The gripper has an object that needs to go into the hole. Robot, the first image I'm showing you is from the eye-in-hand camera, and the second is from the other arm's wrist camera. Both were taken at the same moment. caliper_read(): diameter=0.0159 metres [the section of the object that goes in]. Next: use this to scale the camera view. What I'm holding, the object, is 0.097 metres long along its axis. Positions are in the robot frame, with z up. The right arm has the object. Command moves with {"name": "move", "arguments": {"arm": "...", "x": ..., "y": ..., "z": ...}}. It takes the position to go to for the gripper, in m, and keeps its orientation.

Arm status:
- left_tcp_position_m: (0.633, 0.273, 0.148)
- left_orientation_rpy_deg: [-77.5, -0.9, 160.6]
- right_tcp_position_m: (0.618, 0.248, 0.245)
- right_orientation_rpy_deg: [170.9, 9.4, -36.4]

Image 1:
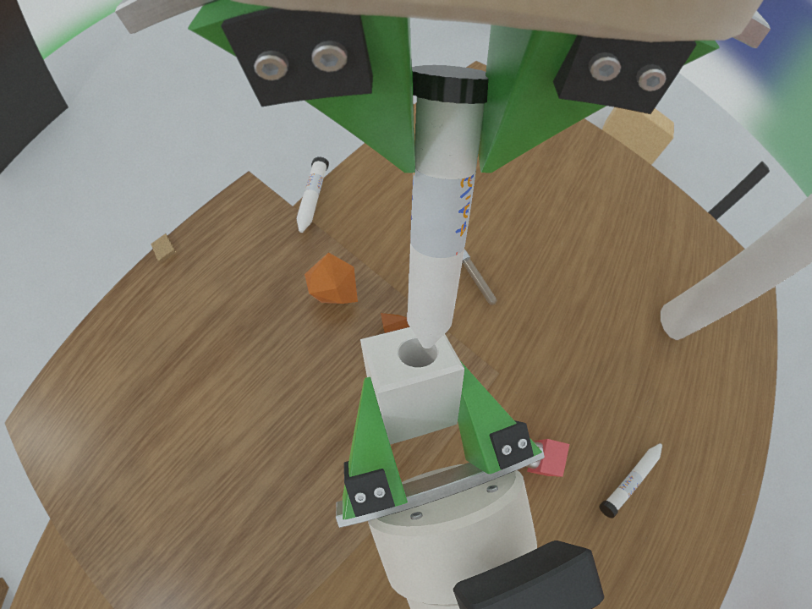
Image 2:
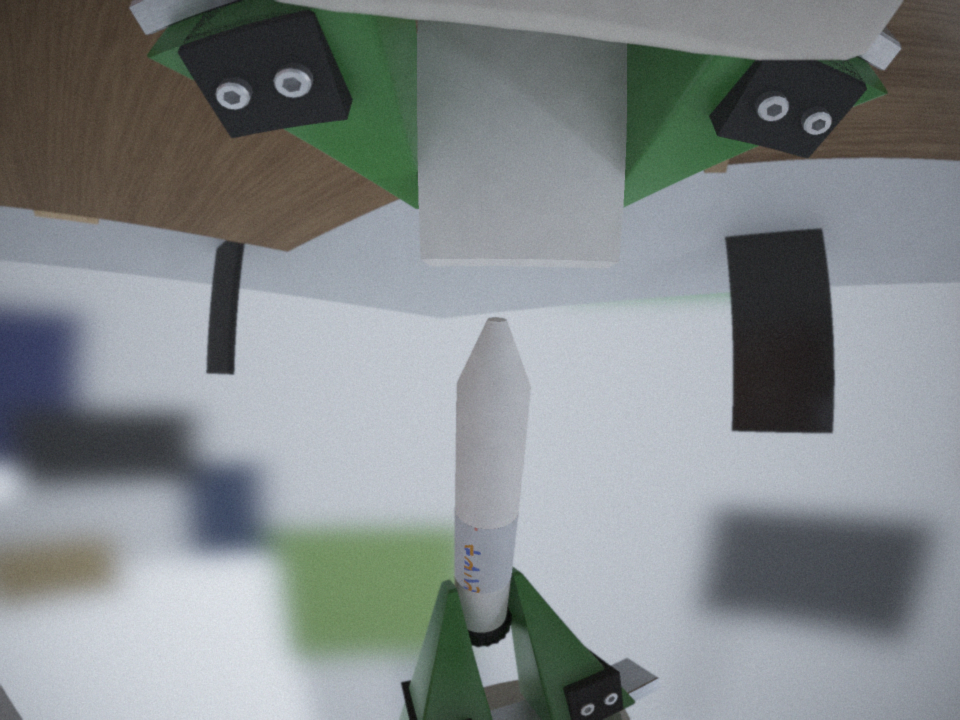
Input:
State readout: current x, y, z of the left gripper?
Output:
(0.633, 0.273, 0.148)
